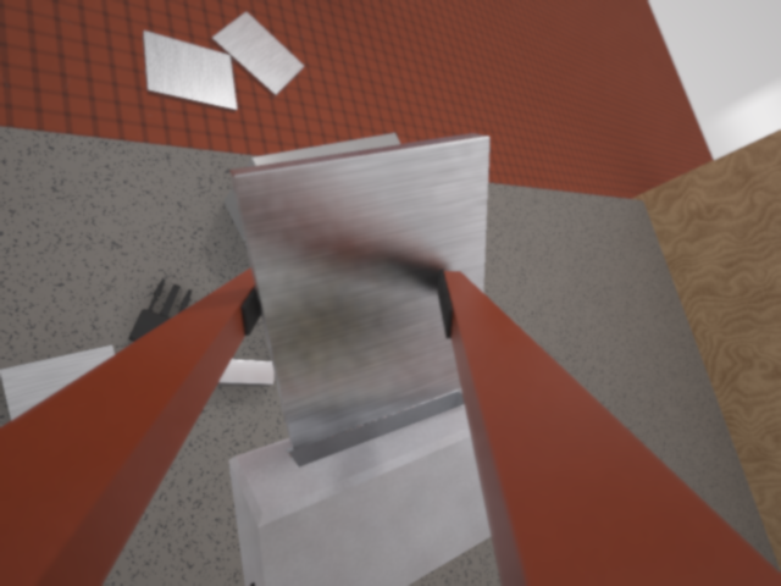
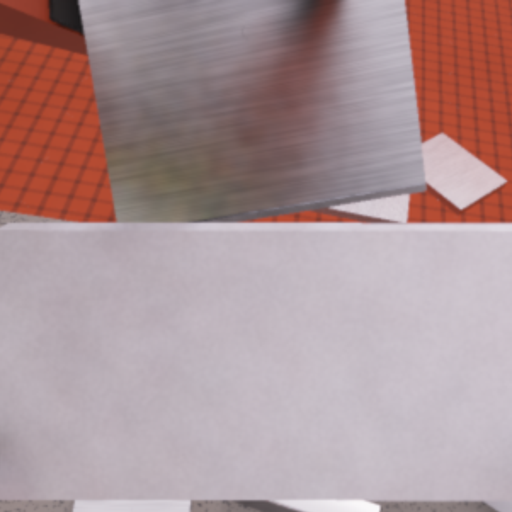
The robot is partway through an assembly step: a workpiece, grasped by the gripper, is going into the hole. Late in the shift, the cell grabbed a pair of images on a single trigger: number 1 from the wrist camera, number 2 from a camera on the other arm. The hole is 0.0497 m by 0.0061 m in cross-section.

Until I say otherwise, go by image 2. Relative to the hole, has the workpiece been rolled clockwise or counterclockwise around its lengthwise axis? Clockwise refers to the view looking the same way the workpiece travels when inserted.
clockwise
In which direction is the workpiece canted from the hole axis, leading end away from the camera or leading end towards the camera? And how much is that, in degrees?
away, 4°
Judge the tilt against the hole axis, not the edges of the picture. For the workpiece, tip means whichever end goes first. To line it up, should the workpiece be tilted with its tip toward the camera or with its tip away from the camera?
Tilt it 4° with its tip toward the camera.
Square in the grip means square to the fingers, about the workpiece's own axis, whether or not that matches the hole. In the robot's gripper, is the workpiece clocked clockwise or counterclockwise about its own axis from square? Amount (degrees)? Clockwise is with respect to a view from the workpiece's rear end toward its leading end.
counterclockwise, 26°
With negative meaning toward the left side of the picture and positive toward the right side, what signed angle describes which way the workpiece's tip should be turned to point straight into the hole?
-8°
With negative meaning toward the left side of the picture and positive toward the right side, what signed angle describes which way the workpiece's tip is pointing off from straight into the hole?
+8°
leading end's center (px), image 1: (389, 406)
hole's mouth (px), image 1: (388, 422)
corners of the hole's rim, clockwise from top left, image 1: (288, 449), (458, 389), (473, 399), (298, 465)
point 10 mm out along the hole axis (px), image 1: (389, 387)
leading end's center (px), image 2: (271, 213)
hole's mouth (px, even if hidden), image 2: (271, 243)
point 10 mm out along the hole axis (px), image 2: (271, 180)
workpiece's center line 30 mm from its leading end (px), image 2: (242, 15)
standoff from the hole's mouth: 4.7 mm
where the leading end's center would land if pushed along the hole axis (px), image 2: (271, 242)
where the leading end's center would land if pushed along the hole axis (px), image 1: (389, 422)
